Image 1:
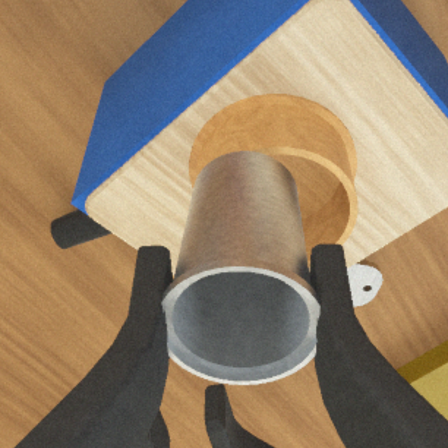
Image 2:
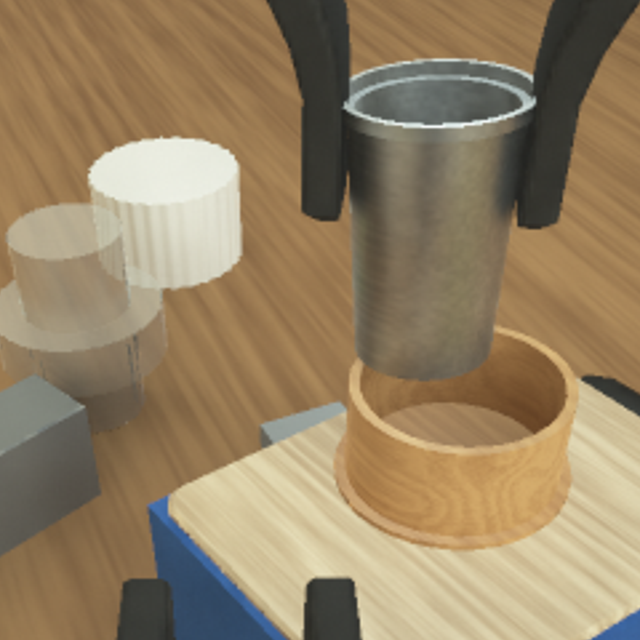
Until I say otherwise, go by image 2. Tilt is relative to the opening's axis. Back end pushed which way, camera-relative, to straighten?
Toward the camera.
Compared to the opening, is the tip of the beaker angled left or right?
Right.
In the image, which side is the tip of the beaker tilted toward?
Right
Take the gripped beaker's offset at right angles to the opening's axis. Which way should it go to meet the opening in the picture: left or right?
Right
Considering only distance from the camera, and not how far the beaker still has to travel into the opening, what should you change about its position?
Move it closer to the camera
